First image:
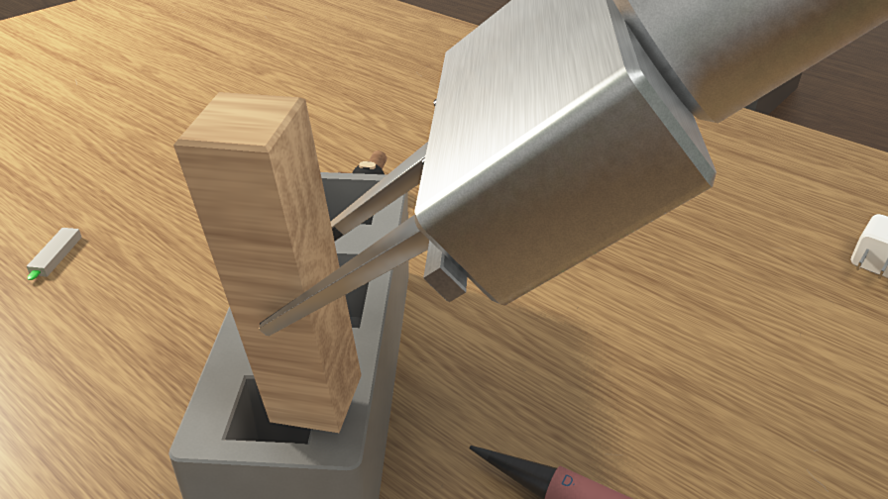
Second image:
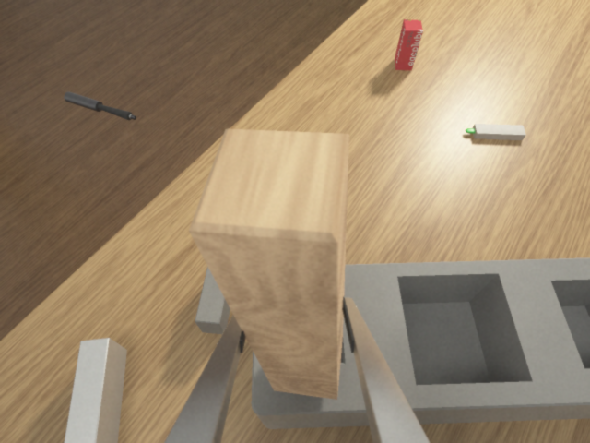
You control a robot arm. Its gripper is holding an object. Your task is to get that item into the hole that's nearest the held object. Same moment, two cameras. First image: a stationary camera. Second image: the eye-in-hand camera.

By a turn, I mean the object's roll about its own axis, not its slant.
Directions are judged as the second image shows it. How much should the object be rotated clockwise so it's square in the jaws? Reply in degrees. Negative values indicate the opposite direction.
-8
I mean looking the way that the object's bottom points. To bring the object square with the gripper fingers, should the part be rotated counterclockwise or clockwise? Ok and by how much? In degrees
8° counterclockwise
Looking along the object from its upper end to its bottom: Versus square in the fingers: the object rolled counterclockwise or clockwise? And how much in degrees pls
8° clockwise
